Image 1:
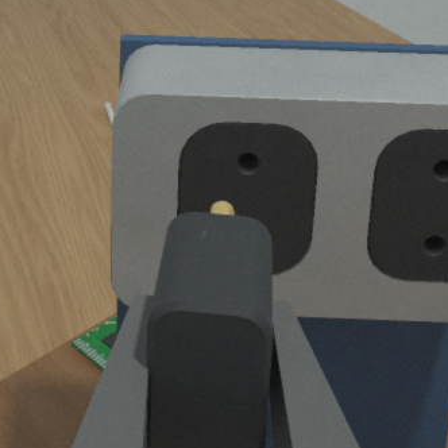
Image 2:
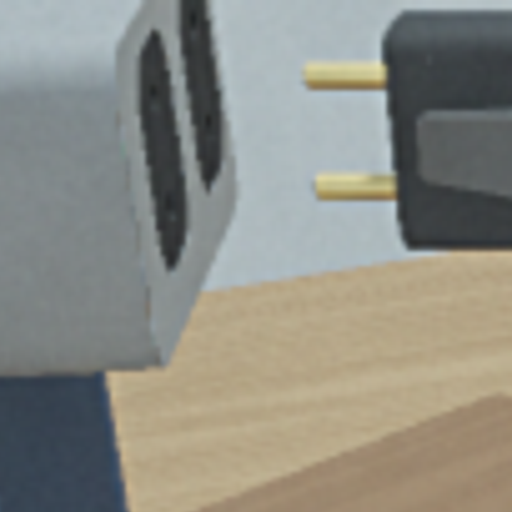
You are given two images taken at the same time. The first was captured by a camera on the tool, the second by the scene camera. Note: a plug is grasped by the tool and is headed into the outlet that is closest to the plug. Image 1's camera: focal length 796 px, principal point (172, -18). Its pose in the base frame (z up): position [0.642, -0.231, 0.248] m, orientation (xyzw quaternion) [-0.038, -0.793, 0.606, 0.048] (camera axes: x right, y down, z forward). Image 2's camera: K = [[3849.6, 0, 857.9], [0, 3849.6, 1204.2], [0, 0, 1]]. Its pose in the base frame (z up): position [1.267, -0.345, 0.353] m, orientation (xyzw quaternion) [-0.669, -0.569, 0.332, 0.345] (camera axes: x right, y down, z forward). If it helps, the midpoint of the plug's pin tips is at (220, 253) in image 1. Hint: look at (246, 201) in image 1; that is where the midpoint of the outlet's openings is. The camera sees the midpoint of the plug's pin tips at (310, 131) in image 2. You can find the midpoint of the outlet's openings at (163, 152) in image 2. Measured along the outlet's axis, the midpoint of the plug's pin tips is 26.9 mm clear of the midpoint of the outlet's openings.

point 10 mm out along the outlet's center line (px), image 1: (249, 226)
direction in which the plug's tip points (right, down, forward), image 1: [0.11, -0.28, 0.95]
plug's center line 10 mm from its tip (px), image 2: (368, 131)
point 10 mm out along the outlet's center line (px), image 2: (221, 149)
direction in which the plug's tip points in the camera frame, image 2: [-0.99, -0.03, 0.10]
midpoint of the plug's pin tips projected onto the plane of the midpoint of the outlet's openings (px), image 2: (153, 139)
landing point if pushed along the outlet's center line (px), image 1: (215, 183)
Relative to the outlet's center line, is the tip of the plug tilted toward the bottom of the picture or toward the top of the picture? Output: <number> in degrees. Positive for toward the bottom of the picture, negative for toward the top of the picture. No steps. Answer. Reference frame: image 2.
-3
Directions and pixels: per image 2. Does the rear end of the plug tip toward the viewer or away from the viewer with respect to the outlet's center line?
toward
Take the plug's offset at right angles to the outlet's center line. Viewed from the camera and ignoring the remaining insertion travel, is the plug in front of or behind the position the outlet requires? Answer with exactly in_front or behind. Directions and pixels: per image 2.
in_front
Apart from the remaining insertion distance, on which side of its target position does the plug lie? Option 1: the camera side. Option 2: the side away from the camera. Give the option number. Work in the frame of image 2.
1
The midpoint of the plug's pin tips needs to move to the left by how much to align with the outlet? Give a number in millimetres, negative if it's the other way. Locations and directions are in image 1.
-6.4
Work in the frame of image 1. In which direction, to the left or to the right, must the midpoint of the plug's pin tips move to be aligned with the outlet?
right
